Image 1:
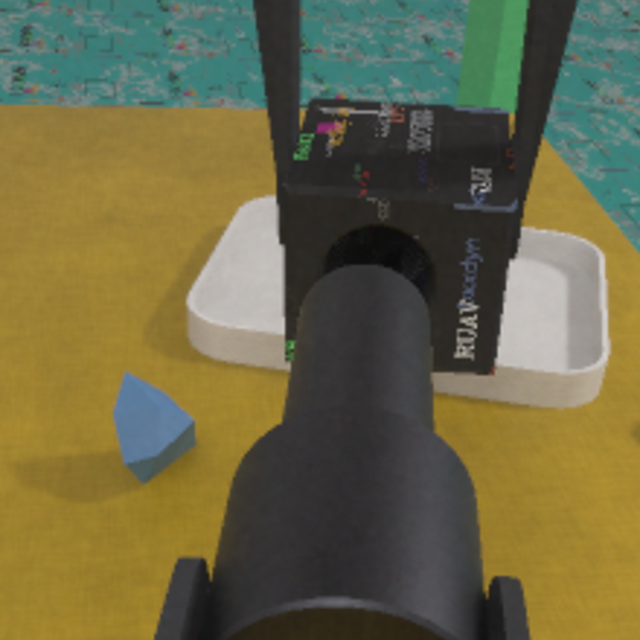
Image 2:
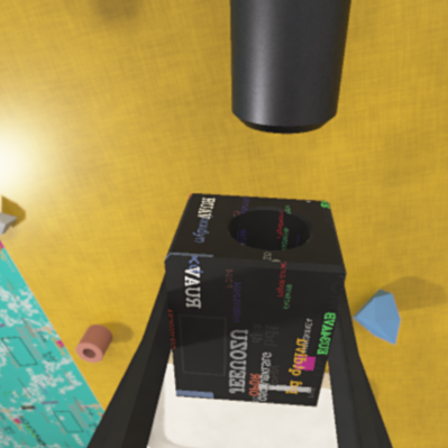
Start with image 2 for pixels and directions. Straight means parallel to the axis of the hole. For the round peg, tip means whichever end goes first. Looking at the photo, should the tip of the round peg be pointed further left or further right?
It should be pointed further left.
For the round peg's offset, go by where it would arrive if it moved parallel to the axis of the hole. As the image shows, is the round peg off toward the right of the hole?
Yes
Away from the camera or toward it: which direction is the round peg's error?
Toward the camera.
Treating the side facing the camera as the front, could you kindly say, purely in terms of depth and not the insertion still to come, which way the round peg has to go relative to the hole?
Toward the back
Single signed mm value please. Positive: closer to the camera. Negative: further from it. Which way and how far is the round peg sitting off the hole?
6.7
